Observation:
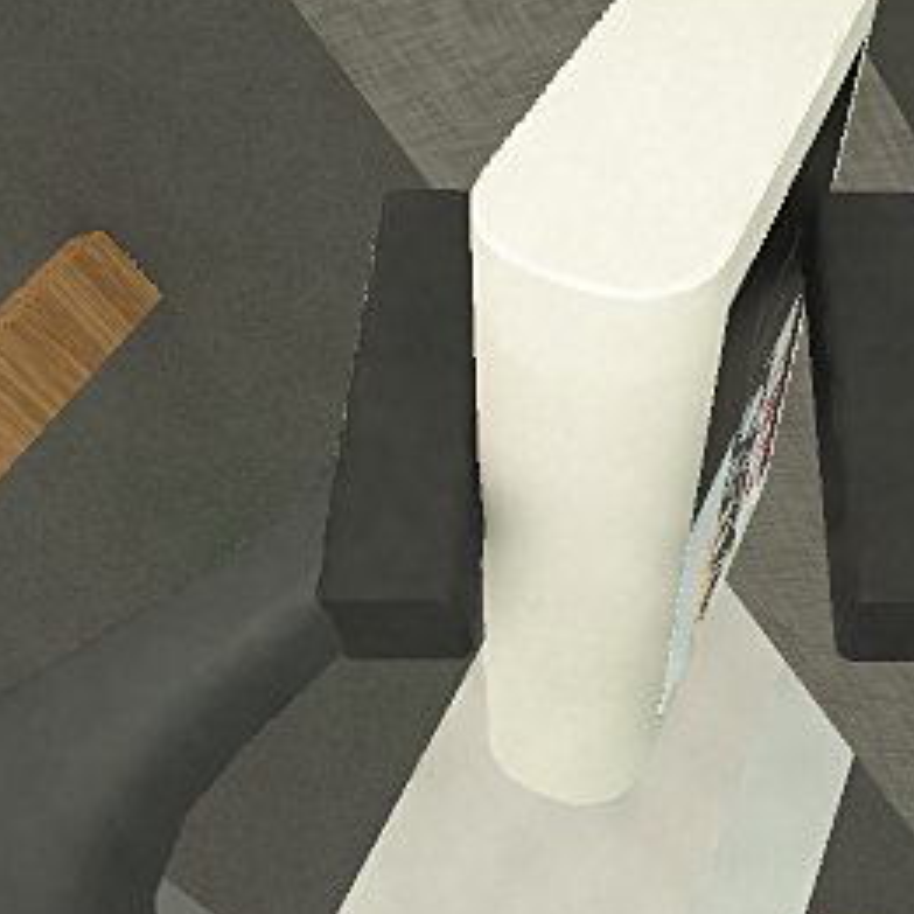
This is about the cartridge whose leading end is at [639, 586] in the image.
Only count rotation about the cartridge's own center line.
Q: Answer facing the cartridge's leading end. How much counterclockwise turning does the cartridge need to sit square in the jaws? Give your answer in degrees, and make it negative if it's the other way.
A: -22
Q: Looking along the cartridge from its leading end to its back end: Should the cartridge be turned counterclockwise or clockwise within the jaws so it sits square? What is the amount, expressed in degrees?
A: 22° clockwise
